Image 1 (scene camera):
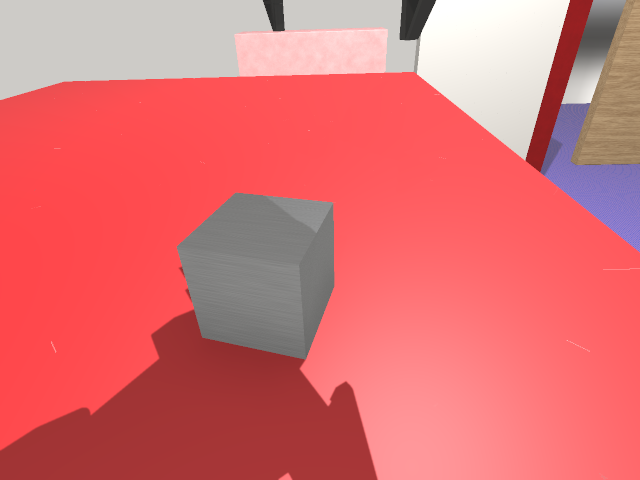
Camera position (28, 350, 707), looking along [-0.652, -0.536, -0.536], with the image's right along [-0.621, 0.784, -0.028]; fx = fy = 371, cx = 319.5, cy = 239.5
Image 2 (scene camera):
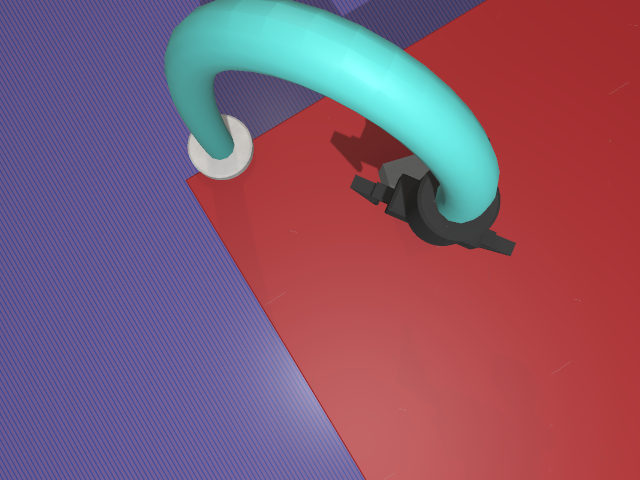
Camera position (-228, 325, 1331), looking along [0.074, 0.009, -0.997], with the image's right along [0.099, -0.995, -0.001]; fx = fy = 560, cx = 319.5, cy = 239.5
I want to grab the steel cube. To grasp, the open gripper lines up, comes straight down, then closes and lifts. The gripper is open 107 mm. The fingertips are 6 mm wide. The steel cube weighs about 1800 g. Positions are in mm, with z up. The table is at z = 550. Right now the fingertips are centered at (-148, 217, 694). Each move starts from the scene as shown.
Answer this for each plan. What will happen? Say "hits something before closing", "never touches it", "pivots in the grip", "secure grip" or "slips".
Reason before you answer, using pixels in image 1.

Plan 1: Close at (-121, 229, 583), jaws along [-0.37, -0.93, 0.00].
Open fingertips: (284, 208) and (373, 291)
Their height above the table: 33 mm
Way in: clear.
The fingers overlap it by 28 mm from their tips.
They meet a corner or a slope.
That's too steep for friction to hold.
Answer: slips

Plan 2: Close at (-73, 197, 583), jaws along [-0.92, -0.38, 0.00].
Open fingertips: (171, 328) and (263, 218)
Their height above the table: 33 mm
Way in: clear.
The fingers overlap it by 29 mm from their tips.
Width at the pads: 61 mm
Once gripped, the pads press on it head-on.
Weight: about 1800 g
Center of mass: (268, 269), 25 mm horizontally from the middle of where it's gripped
That's more twist than the pads can resist.
Answer: pivots in the grip
